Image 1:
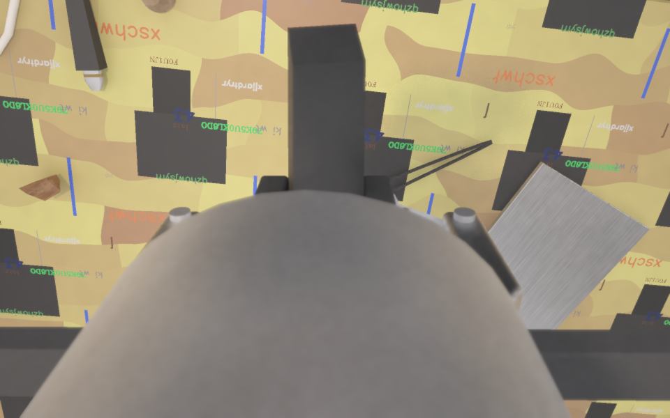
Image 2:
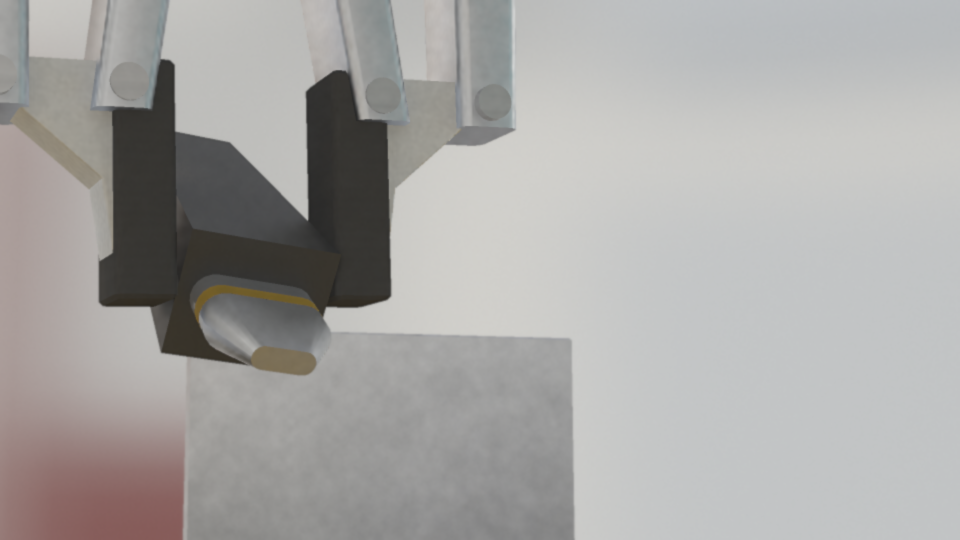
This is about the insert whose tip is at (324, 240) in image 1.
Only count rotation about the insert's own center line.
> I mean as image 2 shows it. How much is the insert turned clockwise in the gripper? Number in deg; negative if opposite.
+8.3
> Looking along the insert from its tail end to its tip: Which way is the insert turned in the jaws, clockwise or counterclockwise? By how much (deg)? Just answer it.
counterclockwise, 8.3°
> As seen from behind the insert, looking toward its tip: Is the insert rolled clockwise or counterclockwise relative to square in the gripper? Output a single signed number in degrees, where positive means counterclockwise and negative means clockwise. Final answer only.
+8.3
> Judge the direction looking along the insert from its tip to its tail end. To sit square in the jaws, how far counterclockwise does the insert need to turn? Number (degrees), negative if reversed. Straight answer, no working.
+8.3
